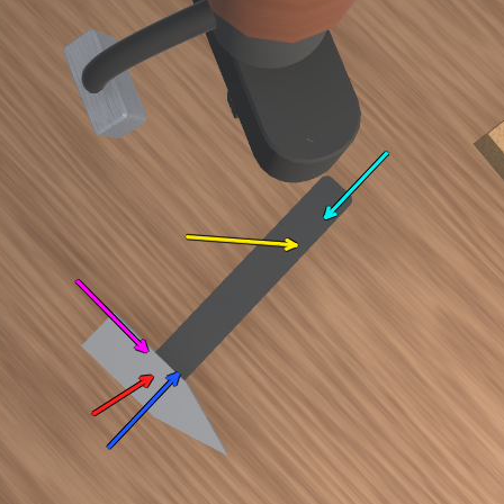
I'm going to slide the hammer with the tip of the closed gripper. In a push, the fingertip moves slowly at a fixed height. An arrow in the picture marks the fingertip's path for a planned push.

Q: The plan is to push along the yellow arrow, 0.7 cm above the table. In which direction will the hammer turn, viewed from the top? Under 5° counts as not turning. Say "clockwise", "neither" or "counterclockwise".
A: clockwise
